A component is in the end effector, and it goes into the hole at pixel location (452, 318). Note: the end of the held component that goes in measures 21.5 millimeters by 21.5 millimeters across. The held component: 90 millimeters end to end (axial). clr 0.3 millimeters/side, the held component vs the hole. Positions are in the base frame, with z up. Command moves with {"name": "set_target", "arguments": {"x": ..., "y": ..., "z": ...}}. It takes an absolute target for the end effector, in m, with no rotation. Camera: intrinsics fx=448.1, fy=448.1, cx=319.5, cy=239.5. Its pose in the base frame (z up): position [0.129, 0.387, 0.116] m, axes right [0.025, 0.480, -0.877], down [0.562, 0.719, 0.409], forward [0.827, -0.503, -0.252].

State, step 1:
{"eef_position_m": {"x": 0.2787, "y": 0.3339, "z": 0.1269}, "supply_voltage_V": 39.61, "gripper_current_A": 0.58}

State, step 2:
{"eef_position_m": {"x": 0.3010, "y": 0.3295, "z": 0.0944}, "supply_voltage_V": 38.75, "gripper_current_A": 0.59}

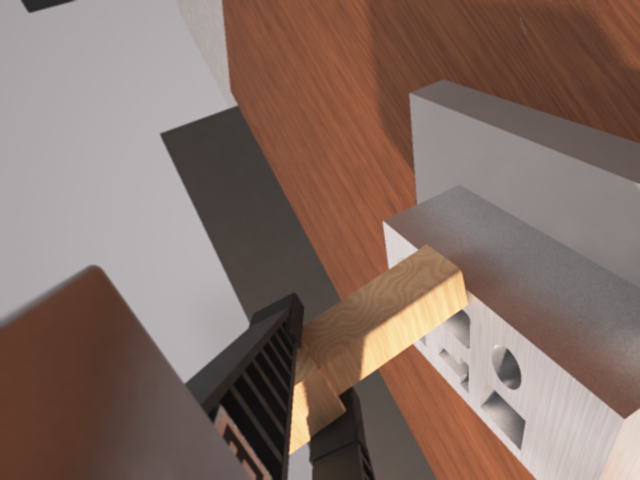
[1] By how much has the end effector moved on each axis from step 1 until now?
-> {"x": 0.0223, "y": -0.0044, "z": -0.0325}
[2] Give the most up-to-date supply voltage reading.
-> 38.75 V
